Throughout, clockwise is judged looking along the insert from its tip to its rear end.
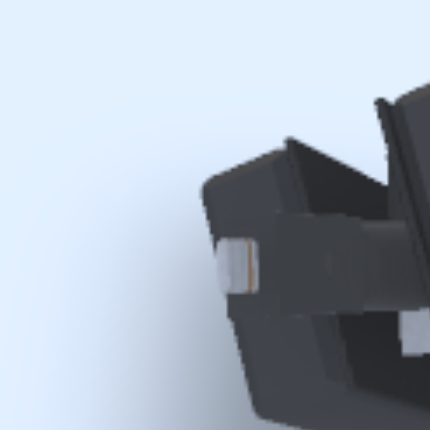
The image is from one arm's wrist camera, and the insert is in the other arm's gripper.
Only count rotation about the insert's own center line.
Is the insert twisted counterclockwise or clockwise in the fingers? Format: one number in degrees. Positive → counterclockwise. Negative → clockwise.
-16.9

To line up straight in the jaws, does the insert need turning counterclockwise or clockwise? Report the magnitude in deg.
16.9° counterclockwise
